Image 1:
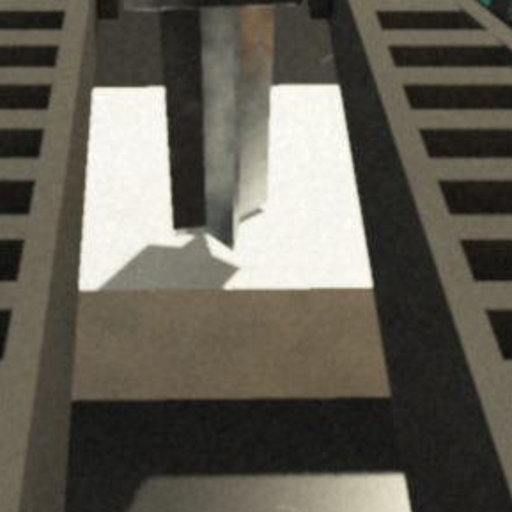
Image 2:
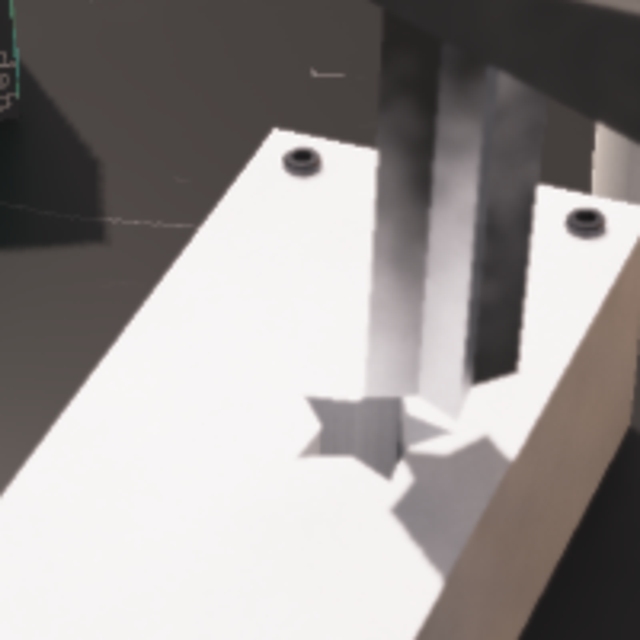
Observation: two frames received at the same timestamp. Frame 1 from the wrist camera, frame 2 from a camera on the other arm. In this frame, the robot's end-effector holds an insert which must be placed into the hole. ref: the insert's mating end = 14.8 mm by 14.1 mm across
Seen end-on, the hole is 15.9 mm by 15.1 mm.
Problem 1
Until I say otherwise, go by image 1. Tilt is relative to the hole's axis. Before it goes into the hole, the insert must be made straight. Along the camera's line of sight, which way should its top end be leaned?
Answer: Away from the camera

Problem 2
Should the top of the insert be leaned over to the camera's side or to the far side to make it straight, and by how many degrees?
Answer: To the far side, 1.9 degrees.

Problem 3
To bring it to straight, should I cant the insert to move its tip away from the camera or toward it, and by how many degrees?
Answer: Tip toward the camera, 1.9°

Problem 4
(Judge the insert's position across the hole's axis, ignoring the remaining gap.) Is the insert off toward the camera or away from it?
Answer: toward

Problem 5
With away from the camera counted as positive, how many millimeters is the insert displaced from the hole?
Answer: -6.5 mm

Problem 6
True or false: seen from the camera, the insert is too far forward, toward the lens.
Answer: True
